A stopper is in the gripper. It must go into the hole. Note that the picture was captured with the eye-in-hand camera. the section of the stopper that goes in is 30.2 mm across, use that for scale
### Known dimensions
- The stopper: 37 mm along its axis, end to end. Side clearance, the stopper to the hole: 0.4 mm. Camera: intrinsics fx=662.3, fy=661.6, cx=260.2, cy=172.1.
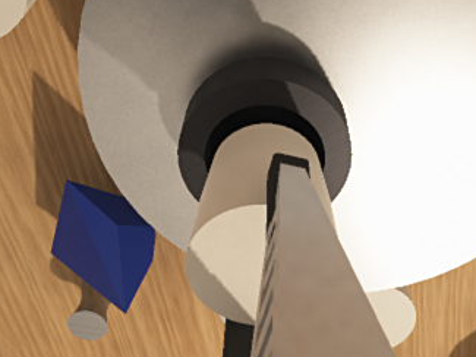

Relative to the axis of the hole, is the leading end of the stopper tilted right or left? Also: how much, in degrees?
0°
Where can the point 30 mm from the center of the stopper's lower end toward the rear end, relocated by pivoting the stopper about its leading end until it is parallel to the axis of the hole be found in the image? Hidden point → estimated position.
(264, 245)
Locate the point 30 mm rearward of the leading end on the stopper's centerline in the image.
(264, 246)
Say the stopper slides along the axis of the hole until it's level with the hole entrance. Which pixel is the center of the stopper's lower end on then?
(266, 159)
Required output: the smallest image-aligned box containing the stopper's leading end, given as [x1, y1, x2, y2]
[212, 123, 319, 214]
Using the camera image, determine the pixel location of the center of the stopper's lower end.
(266, 171)
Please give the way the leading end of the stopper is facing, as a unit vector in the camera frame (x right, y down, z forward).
[0.02, -0.53, 0.84]
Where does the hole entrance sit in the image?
(264, 159)
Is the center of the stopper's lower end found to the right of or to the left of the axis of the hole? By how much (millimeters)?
0 mm
